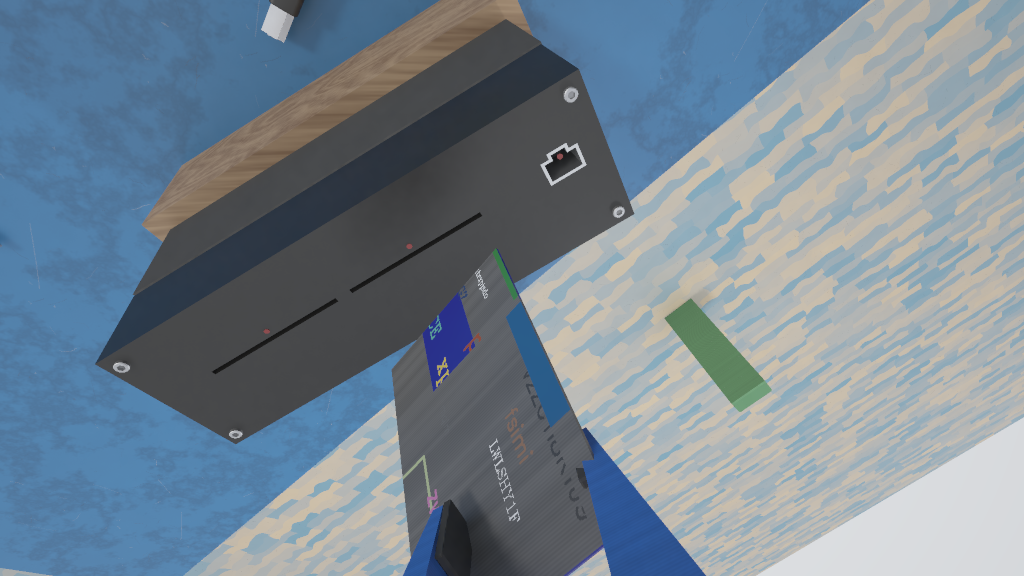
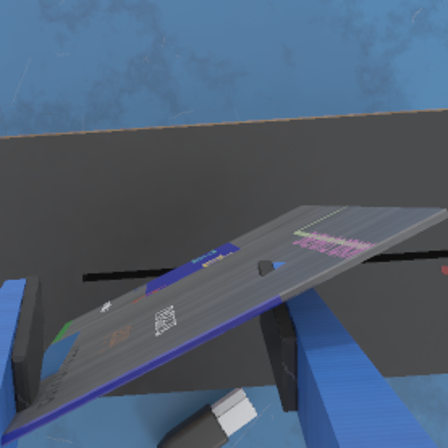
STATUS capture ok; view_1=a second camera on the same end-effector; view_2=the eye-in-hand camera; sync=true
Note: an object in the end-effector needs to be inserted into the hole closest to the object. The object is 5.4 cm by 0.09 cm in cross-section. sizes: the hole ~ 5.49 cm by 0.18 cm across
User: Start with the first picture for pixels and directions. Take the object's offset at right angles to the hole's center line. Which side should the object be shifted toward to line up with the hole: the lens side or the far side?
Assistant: the lens side
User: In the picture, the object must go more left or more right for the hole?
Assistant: More left
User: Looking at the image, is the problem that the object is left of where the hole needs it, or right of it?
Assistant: It's right of it.
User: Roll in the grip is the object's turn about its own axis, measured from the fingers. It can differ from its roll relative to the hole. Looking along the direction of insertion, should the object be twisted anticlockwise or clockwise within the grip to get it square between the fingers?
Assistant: clockwise
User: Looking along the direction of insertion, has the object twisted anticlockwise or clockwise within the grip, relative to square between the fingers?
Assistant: anticlockwise
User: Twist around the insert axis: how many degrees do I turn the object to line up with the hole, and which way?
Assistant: 22°, clockwise
